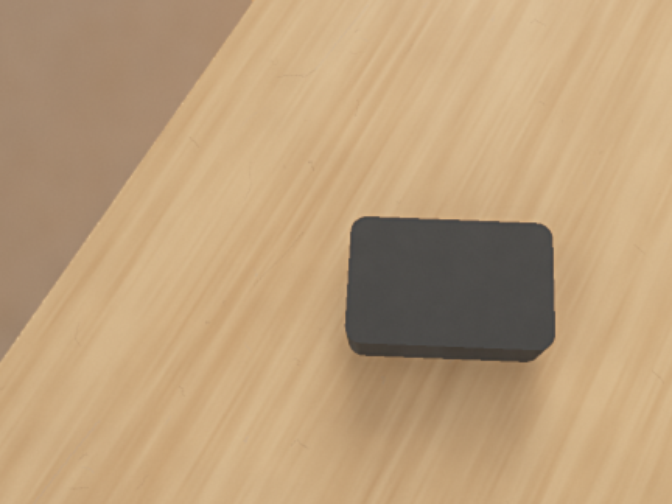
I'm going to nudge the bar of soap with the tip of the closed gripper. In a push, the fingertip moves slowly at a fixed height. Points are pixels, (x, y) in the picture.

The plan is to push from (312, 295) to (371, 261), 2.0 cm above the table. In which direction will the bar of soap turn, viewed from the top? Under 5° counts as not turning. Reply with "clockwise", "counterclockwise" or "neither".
clockwise
